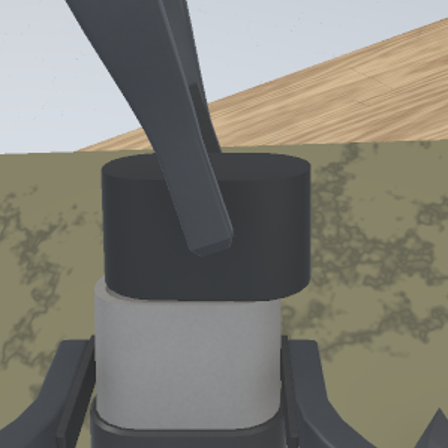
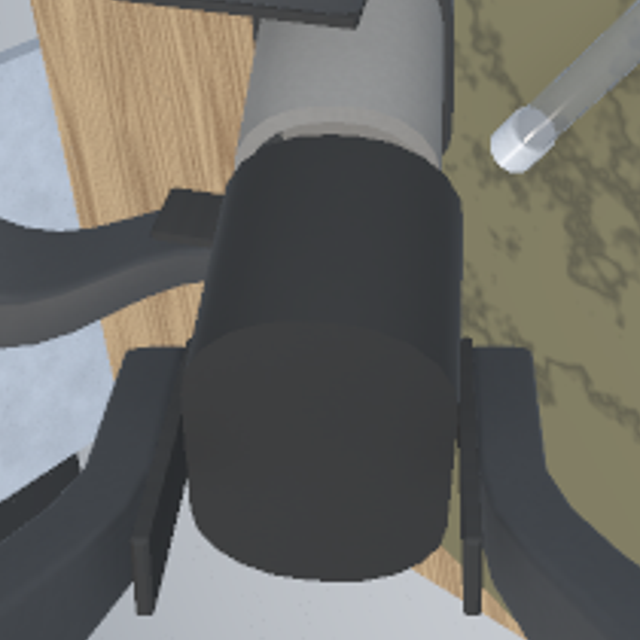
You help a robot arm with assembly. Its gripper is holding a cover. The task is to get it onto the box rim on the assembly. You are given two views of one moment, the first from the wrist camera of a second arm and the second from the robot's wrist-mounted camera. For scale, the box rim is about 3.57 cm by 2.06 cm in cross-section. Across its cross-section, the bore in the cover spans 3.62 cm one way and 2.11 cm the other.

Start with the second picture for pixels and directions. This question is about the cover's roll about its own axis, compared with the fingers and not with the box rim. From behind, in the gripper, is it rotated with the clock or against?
with

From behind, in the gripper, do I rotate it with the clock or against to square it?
against

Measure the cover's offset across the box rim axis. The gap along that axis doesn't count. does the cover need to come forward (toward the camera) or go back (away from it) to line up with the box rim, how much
forward, 3.8 mm

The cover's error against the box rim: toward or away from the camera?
Away

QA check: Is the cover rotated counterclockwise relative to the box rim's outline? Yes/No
No

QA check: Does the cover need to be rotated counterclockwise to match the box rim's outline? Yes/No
Yes

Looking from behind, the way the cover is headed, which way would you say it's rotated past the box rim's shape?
Clockwise.
